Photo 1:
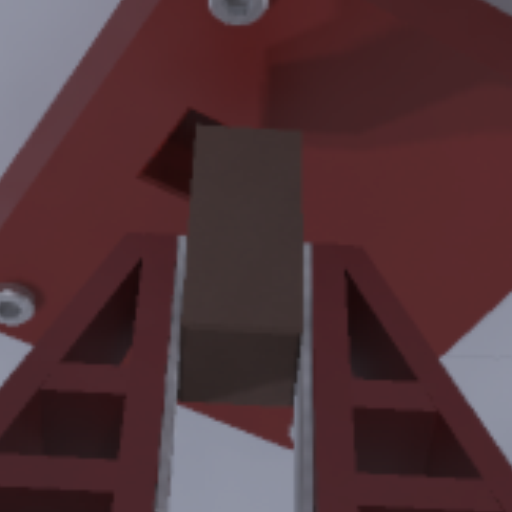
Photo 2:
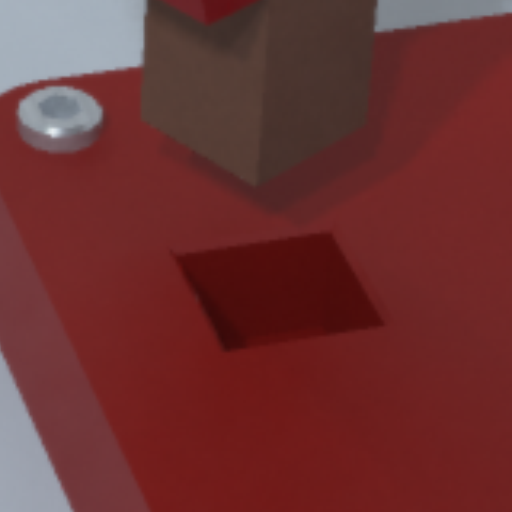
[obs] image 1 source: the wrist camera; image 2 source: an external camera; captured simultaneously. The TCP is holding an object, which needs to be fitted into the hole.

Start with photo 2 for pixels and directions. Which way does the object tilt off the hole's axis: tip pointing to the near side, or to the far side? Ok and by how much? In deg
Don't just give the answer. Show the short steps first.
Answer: If it were straight, the object would be seen about 56° from end-on
It's seen about 56° from end-on
Its tail end leans 56 - 56 = 0°
Answer: 0°
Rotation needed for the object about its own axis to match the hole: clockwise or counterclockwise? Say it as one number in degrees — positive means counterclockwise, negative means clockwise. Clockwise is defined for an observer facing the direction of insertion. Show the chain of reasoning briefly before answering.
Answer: Across its tip, its midline runs from (195, 93) to (311, 160)
Matched to the hole, that would run from (227, 83) to (278, 171)
So it's rolled about 28° counterclockwise
Answer: -28
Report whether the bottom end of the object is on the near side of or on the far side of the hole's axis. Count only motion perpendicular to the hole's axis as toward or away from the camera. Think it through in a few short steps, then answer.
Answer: Photo 2: tip at (252, 126), hole at (280, 284)
Photo 1: tip at (246, 165), hole at (209, 165)
Let g be the gap along the axis, d the offset away from photo 2's camera, and s the offset to the right in photo 2
s ≈ -2.3 mm
In photo 2 it looks 9.3 mm out along the axis: 0.8 g + 0.6 d = 9.3
In photo 1 it looks -0.2 mm out along the axis: 0.65 g - 0.5 d + 0.57 s = -0.2
Solving: g = 6.7 mm, d = 6.5 mm
Answer: Far side
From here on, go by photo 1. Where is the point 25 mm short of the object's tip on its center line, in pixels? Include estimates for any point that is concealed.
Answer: (238, 367)
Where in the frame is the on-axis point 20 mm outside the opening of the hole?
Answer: (199, 311)
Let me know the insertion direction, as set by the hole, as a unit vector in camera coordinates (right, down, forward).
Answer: [0.02, -0.68, 0.73]
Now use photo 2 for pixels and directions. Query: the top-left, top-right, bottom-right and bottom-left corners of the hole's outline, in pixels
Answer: (176, 249), (330, 225), (386, 320), (227, 346)
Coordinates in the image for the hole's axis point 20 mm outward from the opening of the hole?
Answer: (301, 0)
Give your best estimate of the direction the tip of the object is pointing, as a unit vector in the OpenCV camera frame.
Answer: [-0.01, 0.78, 0.62]
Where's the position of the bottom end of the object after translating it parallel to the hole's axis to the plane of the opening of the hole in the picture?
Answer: (246, 217)
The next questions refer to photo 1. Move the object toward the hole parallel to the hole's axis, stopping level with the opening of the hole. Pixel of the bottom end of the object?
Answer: (248, 119)
